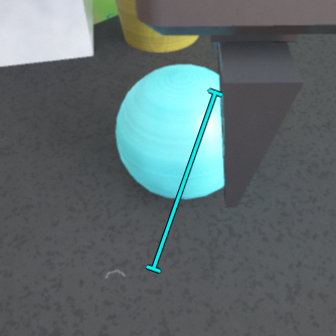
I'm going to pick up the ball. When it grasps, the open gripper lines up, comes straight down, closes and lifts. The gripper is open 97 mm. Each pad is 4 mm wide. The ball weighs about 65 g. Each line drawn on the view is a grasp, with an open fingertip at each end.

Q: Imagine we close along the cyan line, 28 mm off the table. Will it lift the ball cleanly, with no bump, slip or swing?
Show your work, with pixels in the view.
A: Open fingertips: [153, 268] and [215, 92]
Way in: clear.
The fingers overlap it by 30 mm from their tips.
Width at the pads: 56 mm
Once gripped, the pads press on it about 20° from head-on.
Weight: about 65 g
Center of mass: [182, 131], 8 mm horizontally from the middle of where it's gripped
The pads can hold that.
Answer: Yes
